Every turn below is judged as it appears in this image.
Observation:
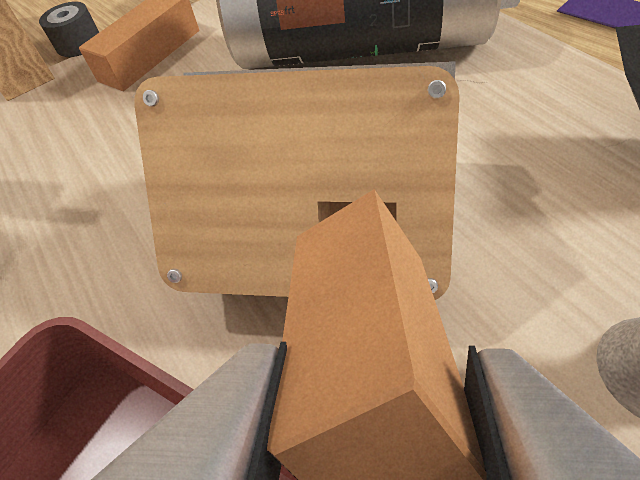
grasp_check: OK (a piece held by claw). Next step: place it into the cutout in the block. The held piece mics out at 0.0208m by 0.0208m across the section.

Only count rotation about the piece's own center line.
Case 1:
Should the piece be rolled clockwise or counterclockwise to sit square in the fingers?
clockwise

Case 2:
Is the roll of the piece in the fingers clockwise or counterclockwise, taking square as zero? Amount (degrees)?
counterclockwise, 31°
